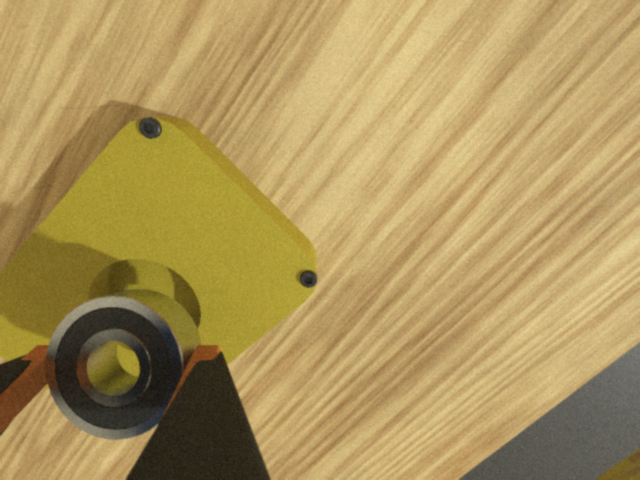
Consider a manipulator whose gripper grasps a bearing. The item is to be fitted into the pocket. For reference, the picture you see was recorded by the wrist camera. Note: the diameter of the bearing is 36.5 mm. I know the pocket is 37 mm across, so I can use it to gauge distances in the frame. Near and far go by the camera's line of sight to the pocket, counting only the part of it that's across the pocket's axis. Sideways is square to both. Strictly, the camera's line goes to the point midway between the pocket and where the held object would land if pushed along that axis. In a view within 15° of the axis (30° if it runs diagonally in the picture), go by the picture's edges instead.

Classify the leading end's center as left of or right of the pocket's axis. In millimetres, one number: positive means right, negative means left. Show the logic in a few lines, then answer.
Leading end at (140, 352), pocket at (145, 309)
Gap along the axis ≈ 18.4 mm
Pushed straight in, it lands at (165, 316)
Its miss has a component of 20.3 px right
Scale that way ≈ 3.08 px/mm
Offset = 20.3 / 3.08 = 6.6 mm
=> 6.6

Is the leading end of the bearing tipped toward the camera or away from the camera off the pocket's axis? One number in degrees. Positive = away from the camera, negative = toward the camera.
14

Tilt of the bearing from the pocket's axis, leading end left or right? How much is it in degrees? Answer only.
Right, 16°
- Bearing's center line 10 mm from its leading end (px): (118, 364)
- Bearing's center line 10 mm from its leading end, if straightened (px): (122, 377)
